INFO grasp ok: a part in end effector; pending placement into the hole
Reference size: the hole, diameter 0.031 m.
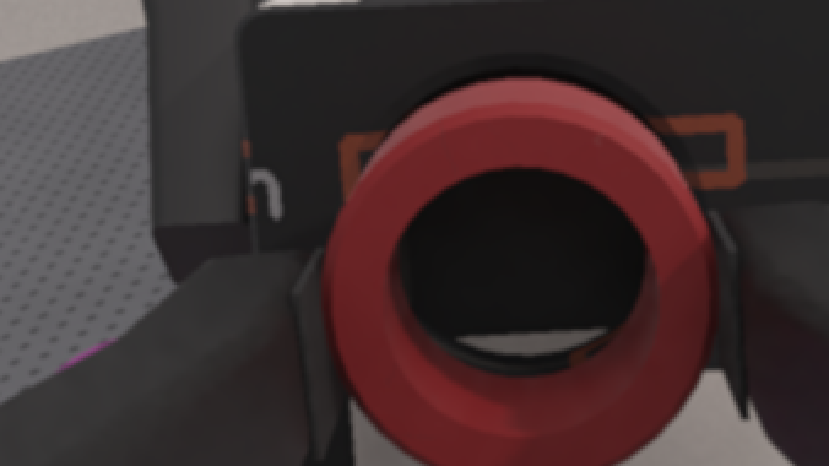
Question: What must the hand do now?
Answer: It's lined up and straight, so push it straight in.
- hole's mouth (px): [523, 239]
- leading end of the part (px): [522, 258]
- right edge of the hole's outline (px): [693, 238]
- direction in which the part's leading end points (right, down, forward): [-0.04, -0.20, 0.98]
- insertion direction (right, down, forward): [-0.04, -0.21, 0.98]
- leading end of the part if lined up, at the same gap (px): [522, 260]
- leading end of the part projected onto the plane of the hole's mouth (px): [523, 238]
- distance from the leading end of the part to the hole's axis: 0 mm
